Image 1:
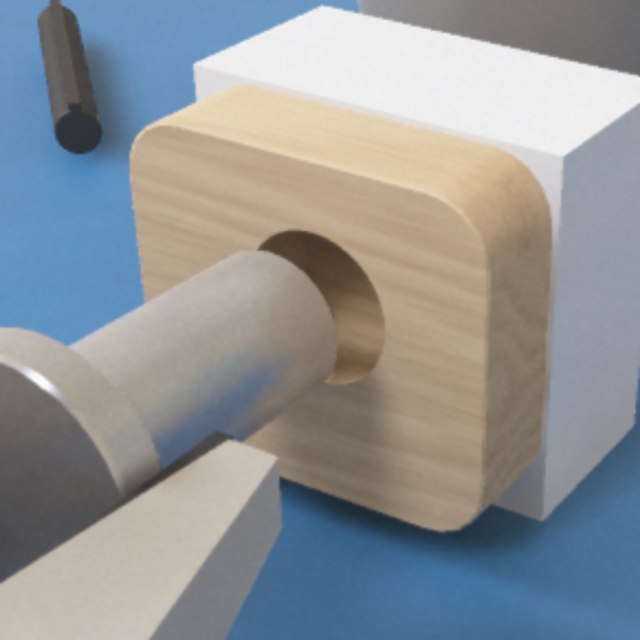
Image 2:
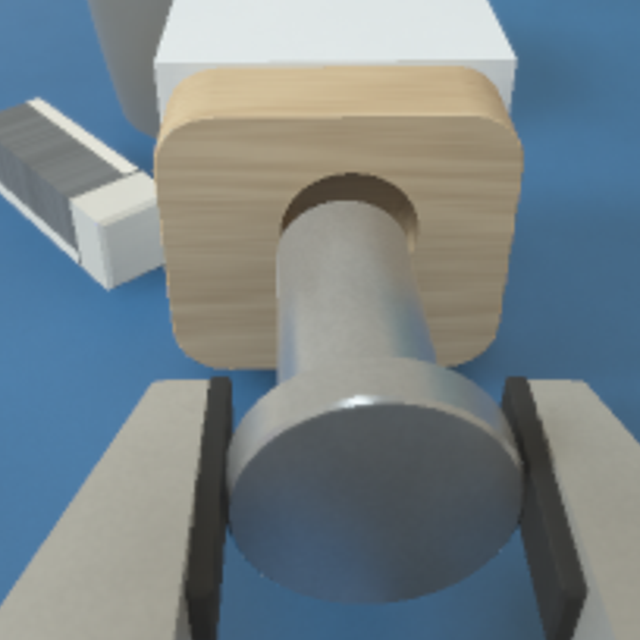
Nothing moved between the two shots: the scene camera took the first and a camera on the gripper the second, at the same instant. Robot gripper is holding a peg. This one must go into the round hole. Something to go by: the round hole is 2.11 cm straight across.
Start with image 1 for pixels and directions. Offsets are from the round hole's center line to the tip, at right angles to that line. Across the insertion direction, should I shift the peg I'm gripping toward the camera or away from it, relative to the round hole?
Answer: I should shift it toward the camera.
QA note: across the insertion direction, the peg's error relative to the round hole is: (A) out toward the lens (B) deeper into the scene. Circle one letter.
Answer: B
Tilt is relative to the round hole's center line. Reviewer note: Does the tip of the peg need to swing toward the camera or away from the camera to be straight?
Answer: The tip needs to swing 3° toward the camera.
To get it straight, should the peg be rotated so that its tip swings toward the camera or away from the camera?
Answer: Toward the camera
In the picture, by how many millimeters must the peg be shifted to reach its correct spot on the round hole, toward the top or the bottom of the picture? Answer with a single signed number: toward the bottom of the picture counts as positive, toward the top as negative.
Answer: +1.4 mm
